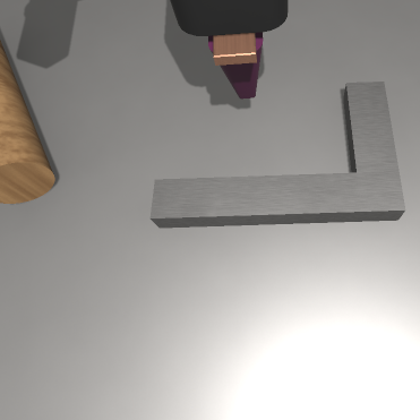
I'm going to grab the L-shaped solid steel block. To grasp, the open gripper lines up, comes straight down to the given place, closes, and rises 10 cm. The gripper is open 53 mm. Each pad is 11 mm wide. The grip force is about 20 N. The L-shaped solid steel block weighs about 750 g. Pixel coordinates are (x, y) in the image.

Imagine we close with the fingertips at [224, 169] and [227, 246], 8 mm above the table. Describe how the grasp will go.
It swings in the fingers, since they grip too far from its center of mass.
